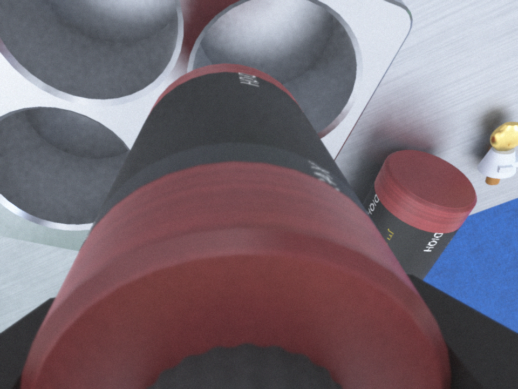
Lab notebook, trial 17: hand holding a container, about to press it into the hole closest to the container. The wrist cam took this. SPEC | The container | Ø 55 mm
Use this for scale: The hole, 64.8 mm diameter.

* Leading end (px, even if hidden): (227, 145)
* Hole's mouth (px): (275, 81)
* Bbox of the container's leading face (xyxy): [151, 69, 301, 213]
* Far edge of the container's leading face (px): (236, 212)
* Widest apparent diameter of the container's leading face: 150 px
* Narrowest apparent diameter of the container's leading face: 143 px
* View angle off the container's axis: 18.0°
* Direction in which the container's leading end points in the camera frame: [-0.07, -0.40, 0.91]
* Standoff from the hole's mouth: 36.7 mm
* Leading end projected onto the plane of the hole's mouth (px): (225, 91)
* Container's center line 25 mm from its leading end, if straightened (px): (228, 193)
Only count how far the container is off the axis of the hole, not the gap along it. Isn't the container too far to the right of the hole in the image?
No
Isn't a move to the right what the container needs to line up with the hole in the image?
Yes
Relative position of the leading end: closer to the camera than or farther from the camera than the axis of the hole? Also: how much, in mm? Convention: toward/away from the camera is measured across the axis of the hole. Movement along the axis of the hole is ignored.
2.1 mm farther
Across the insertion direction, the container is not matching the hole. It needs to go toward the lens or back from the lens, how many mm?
Toward the lens, 2.1 mm.
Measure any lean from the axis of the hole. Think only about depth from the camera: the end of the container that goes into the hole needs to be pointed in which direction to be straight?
Toward the camera
